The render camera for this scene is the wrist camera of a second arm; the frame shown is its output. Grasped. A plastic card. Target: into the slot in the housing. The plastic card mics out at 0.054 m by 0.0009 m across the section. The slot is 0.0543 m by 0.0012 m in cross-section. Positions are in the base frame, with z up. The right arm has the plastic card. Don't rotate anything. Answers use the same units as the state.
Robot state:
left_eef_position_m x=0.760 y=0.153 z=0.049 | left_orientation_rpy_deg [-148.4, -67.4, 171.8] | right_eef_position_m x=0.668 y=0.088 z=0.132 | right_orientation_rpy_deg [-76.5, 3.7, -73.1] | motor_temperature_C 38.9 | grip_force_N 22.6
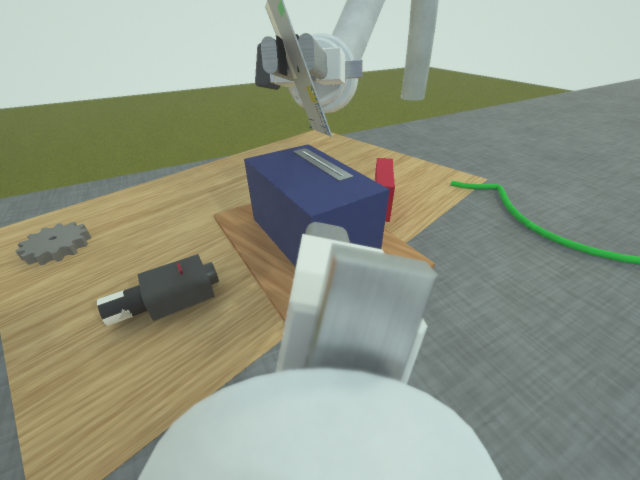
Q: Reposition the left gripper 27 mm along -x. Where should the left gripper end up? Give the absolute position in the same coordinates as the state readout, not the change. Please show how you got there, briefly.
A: Now at x=0.760 y=0.153 z=0.049
Move by x=-0.027 y=0.000 z=0.000
x: 0.760 - 0.027 = 0.733
y: 0.153 + 0.000 = 0.153
z: 0.049 + 0.000 = 0.049
So: x=0.733 y=0.153 z=0.049
